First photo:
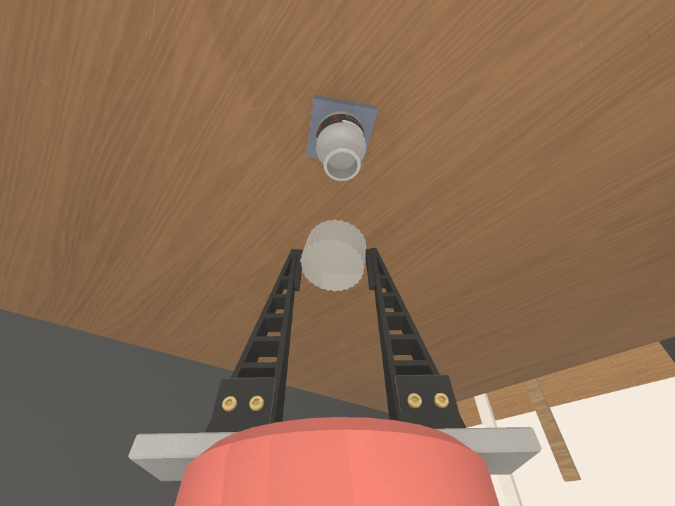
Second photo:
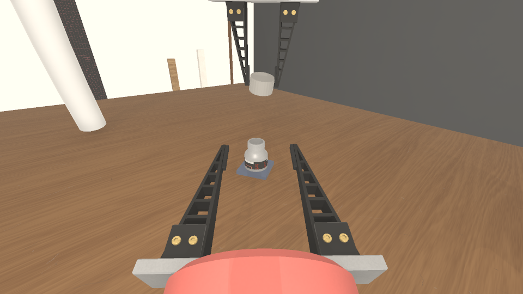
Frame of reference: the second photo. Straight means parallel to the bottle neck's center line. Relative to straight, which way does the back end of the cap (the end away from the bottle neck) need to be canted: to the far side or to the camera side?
Far side
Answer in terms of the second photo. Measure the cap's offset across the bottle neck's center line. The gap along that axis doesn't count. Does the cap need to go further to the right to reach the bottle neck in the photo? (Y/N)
N
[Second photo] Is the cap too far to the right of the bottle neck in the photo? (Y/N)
Y
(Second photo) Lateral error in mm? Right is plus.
5 mm
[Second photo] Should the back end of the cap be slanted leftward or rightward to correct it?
It should be slanted leftward.
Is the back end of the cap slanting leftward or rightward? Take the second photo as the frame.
It slants rightward.
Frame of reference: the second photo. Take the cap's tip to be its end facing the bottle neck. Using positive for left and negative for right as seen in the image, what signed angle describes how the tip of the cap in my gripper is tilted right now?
6.8°
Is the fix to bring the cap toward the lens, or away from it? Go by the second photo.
Away from the lens, 1 mm.
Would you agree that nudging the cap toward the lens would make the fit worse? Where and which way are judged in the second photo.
Yes
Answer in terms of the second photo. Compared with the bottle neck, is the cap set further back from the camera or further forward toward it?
Further forward
